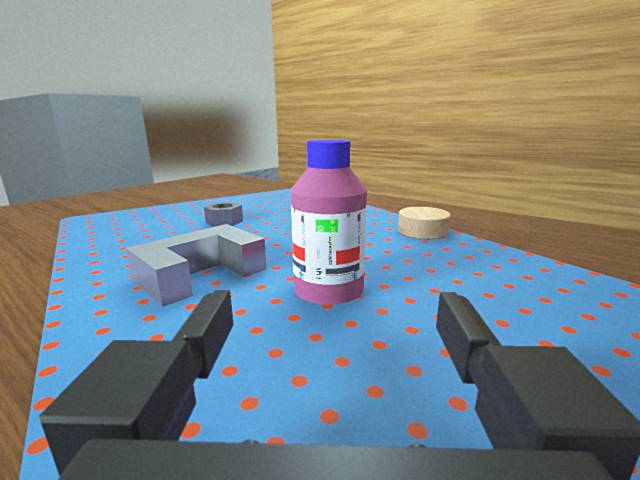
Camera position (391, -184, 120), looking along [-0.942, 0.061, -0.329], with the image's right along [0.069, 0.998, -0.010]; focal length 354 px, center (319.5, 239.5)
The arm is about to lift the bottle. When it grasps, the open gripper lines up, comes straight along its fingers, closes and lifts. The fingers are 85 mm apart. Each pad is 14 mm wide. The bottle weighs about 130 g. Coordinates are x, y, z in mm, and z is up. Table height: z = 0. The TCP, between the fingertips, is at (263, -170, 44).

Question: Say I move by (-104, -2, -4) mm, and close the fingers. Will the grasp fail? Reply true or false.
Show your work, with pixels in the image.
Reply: Open fingertips: (255, 237) and (377, 238)
Their height above the table: 40 mm
Way in: clear.
The fingers overlap it by 21 mm from their tips.
Width at the pads: 49 mm
Once gripped, the pads press on it about 15° from head-on.
Weight: about 130 g
Center of mass: (328, 230)
The pads can hold that.
Answer: false
